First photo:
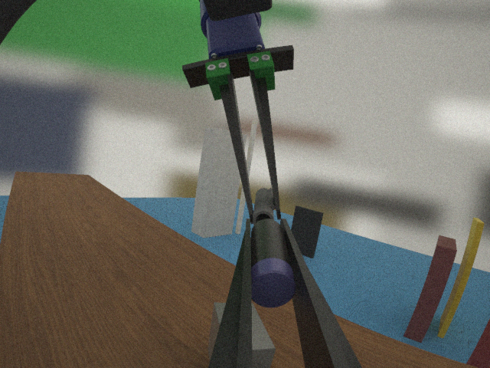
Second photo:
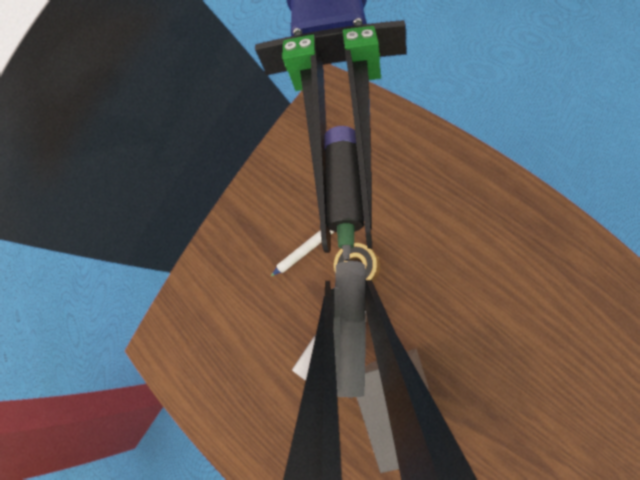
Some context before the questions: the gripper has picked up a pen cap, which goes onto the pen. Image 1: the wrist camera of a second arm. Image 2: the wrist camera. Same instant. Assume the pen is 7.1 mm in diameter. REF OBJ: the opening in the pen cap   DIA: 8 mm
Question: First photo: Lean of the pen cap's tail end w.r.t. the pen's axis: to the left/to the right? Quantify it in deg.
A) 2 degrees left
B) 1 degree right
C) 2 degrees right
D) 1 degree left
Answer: C
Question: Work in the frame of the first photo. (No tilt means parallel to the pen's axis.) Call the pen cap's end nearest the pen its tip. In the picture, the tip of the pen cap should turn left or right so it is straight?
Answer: right
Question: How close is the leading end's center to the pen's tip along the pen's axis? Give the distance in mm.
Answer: 2.1 mm
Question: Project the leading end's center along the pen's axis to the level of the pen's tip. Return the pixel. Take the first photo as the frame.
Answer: (263, 222)
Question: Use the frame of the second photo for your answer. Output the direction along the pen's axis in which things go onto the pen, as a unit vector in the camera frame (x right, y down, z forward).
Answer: [0.00, -0.94, 0.35]
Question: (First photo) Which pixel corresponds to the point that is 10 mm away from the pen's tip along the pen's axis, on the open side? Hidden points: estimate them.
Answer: (265, 215)
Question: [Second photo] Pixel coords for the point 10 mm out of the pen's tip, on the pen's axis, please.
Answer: (347, 285)
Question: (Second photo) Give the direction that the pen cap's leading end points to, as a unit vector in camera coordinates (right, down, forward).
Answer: [0.03, -0.95, 0.32]
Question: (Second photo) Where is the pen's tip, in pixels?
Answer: (346, 260)
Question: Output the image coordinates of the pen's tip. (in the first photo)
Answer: (265, 222)
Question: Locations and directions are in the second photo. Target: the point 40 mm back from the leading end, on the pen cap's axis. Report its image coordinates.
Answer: (349, 370)
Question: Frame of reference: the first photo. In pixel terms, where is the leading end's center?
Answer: (263, 220)
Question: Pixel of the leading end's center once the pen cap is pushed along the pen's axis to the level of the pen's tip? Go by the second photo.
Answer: (350, 259)
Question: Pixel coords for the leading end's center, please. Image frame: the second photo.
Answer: (350, 264)
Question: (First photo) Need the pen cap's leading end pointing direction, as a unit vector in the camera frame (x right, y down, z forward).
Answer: [-0.09, 0.23, -0.97]
